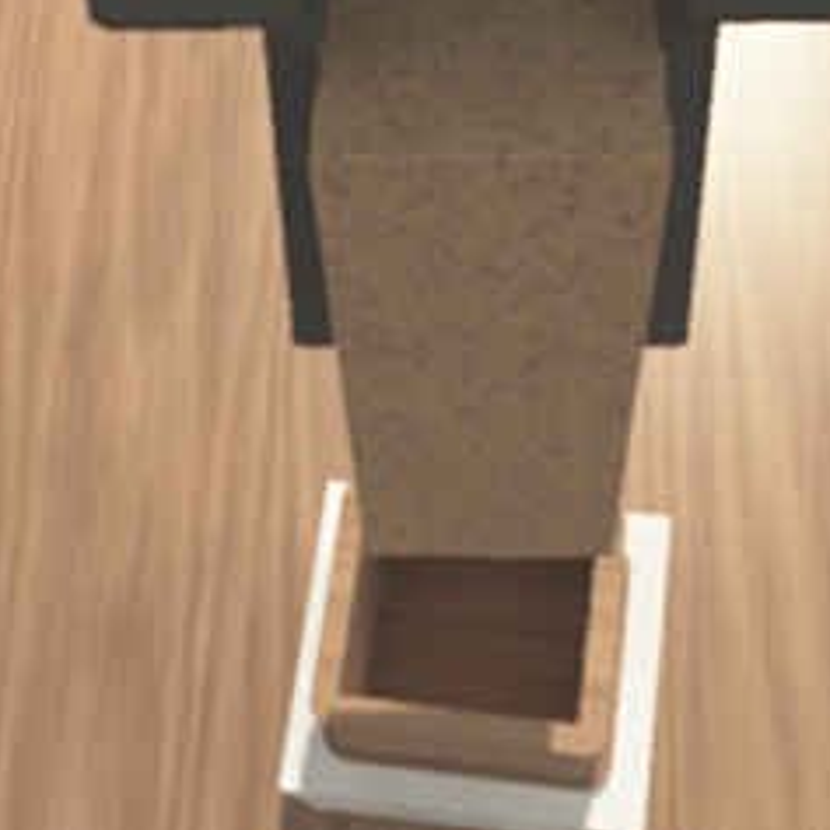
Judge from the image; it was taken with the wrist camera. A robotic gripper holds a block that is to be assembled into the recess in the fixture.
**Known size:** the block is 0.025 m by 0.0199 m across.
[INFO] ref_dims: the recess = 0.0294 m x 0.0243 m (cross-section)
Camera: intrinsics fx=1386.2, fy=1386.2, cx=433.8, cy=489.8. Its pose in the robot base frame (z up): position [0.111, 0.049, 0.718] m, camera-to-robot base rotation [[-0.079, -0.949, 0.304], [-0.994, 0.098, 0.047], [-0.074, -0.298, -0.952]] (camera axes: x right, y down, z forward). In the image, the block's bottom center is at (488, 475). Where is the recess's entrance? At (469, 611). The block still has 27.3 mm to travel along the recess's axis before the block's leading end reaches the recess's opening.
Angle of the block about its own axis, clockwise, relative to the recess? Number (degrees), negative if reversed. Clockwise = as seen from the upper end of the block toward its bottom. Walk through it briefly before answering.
Across its bottom, its midline runs from (370, 475) to (608, 475)
Matched to the recess, that would run from (371, 462) to (607, 488)
So it's rolled about 7° anticlockwise
So: -7
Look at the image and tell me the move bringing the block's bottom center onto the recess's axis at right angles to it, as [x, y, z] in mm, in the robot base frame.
[-8.2, 4.1, 0.0]
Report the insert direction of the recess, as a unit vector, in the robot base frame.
[0.00, 0.00, -1.00]
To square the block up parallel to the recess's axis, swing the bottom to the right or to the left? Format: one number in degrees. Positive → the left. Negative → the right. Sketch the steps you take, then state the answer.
Bottom at (488, 475)
50 mm back along its center line: (490, 105)
If it were straight, that would be at (462, 257)
The difference has a component of 27.7 px to the right
At about 13.73 px/mm, that's 27.7 / 13.73 = 2.0 mm
Its upper end leans asin(2.0 / 50) = 2° that way, so its bottom points to the left
So: -2
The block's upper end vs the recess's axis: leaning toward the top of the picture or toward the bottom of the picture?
Up
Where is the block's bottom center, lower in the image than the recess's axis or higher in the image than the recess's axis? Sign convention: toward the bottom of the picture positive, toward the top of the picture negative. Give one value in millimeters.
-8.5
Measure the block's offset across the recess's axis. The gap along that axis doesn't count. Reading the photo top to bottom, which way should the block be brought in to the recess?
Toward the bottom
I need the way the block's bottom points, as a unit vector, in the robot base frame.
[-0.27, 0.06, -0.96]
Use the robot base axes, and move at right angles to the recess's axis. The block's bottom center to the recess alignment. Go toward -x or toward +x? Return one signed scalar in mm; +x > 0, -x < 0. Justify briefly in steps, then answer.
Move to the right ≈ -3.5 mm, along [-0.08, -1.00, 0.00]
Move toward the bottom of the picture ≈ 8.5 mm, along [-1.00, 0.08, 0.00]
x: -3.5 × -0.08 + 8.5 × -1.0 = -8.2 mm
So: -8.2
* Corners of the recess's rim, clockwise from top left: (365, 504), (599, 529), (579, 725), (336, 695)
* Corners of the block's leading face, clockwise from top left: (374, 399), (604, 399), (612, 557), (365, 556)
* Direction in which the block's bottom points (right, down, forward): [0.03, 0.55, 0.84]
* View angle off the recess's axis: 13°
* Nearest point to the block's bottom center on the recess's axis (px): (456, 554)
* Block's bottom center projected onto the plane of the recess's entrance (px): (496, 543)
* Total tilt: 16°
